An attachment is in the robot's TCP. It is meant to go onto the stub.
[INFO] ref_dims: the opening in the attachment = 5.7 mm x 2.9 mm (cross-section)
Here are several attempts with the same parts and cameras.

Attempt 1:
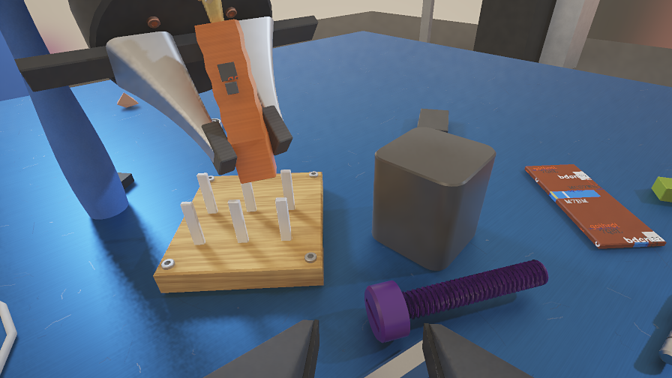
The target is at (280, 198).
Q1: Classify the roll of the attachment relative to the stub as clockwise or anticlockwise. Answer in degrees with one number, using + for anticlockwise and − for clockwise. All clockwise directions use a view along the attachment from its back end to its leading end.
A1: 7
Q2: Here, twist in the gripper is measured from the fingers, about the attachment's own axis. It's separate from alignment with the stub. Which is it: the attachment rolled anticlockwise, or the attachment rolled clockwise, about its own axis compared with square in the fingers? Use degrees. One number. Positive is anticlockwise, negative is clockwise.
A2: -28
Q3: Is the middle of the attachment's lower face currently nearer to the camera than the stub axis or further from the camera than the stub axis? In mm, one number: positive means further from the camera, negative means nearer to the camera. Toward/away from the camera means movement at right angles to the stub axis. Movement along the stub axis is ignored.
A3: 5.5
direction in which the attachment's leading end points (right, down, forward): [0.15, 0.89, 0.42]

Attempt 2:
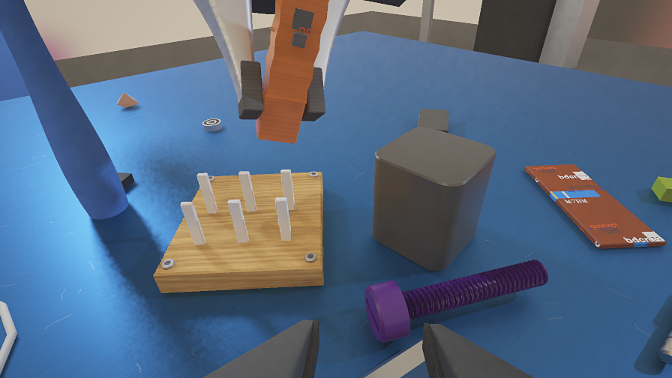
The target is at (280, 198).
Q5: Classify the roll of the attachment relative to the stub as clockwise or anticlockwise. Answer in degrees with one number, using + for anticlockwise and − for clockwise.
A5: 12
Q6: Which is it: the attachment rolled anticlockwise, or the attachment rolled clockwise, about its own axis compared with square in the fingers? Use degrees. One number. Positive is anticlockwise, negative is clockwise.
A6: -7
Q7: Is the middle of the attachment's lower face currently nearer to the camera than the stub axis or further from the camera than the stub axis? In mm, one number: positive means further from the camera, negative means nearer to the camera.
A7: 1.2
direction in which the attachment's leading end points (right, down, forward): [-0.27, 0.80, 0.54]

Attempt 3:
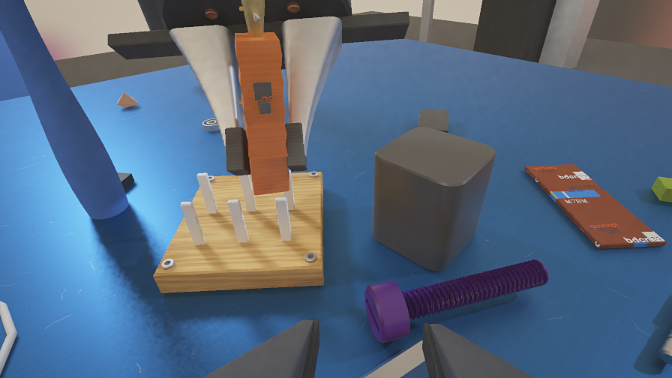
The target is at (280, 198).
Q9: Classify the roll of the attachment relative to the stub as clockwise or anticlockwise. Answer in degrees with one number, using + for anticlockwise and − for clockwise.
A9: 14
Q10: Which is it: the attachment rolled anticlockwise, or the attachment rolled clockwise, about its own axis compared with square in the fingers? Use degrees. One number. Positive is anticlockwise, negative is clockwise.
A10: 14
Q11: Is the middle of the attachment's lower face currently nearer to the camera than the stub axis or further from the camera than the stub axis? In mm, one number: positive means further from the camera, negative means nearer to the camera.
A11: 1.6
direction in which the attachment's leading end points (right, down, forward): [-0.03, 0.83, 0.56]

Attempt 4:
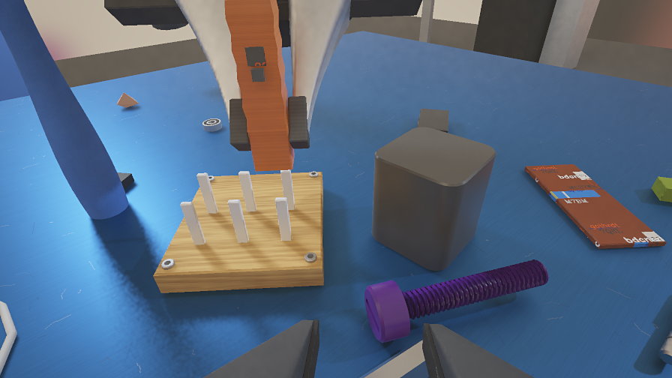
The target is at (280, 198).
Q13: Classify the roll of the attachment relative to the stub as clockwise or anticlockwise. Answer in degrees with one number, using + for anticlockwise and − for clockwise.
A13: 0
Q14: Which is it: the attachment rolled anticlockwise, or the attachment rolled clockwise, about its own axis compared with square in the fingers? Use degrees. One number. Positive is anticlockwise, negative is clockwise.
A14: 0
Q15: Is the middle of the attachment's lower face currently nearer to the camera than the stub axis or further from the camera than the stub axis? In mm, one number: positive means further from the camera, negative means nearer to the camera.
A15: 0.0
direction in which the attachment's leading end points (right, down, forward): [0.03, 0.82, 0.57]

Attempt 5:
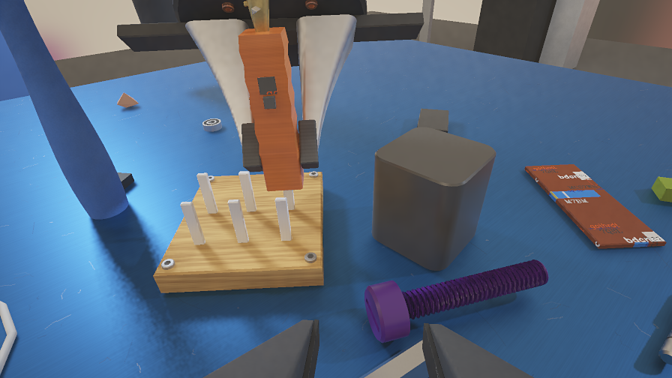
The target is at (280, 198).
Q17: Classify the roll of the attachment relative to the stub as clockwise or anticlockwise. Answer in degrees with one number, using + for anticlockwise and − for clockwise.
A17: 0
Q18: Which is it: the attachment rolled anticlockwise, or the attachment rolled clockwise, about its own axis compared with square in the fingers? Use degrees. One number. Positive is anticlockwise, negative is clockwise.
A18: -2
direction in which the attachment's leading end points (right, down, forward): [0.05, 0.84, 0.55]

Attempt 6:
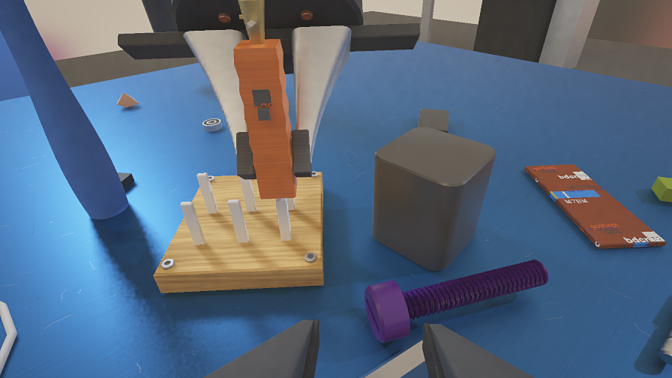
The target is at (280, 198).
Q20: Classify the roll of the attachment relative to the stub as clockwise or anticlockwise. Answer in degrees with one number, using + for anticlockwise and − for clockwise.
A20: 0
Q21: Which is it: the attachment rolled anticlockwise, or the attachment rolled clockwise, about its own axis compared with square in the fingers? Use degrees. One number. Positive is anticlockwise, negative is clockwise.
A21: 0
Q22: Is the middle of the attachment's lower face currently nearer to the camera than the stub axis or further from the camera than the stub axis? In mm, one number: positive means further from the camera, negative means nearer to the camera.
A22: -0.1
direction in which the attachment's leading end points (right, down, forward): [0.03, 0.82, 0.57]

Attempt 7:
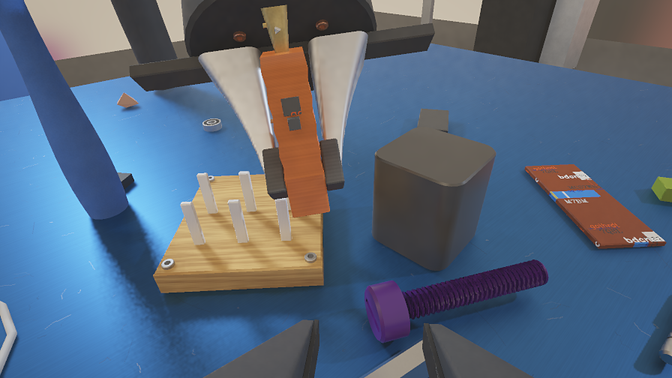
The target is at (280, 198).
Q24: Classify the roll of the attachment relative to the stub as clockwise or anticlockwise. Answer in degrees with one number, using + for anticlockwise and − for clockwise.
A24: 5
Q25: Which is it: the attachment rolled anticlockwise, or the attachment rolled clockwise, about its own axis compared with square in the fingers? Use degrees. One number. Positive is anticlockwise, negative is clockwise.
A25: 0
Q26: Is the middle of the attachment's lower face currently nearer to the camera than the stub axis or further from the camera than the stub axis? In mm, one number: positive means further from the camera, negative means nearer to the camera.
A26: -14.1
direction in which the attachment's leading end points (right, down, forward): [0.12, 0.87, 0.48]

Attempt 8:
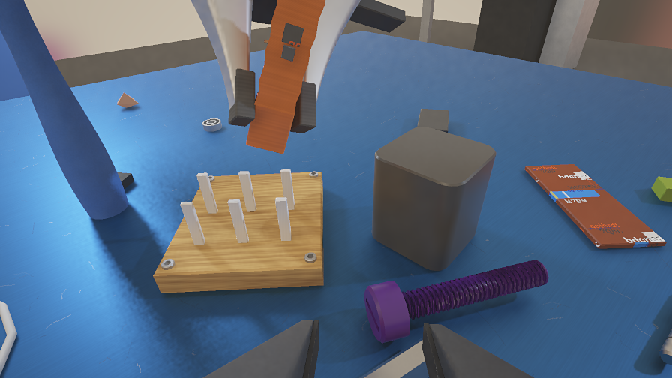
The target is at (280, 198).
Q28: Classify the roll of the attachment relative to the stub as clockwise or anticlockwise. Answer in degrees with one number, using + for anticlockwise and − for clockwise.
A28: 3
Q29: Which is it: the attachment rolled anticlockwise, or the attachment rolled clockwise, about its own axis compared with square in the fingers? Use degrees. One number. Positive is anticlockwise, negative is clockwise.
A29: -18
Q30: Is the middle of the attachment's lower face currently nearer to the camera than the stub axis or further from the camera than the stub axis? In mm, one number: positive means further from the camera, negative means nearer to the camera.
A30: 3.4
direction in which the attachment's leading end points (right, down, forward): [-0.32, 0.80, 0.51]
